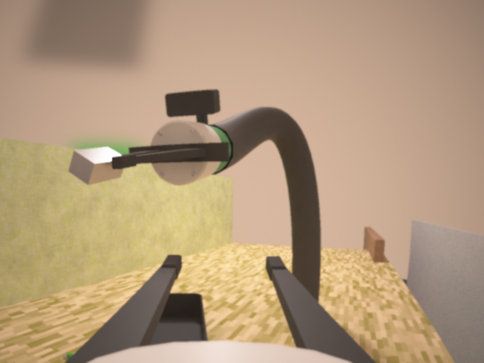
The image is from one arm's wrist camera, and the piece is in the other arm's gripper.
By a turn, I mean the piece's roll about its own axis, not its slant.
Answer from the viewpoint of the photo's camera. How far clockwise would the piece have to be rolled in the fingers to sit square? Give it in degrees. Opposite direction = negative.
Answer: -29

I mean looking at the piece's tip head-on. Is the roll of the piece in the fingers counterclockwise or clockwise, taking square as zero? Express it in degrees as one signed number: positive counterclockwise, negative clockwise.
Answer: -29
